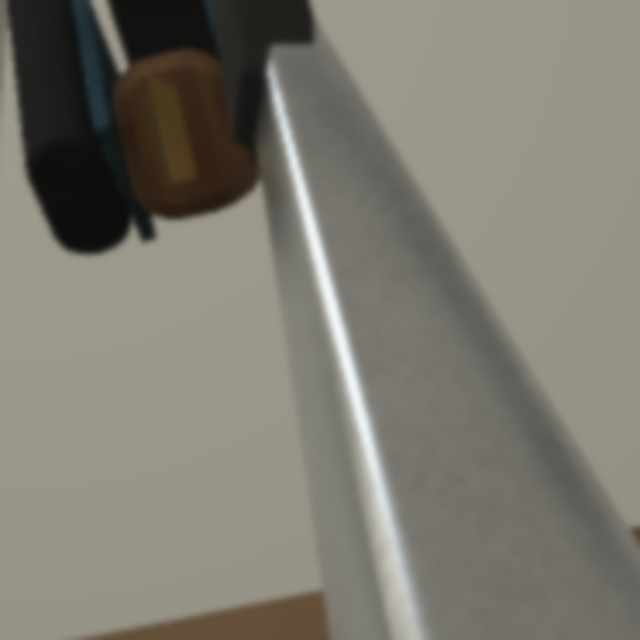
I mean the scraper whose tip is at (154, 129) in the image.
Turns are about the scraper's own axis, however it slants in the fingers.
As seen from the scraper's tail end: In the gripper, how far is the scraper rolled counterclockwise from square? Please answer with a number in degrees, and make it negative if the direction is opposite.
4.1
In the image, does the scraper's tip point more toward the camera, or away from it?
Toward
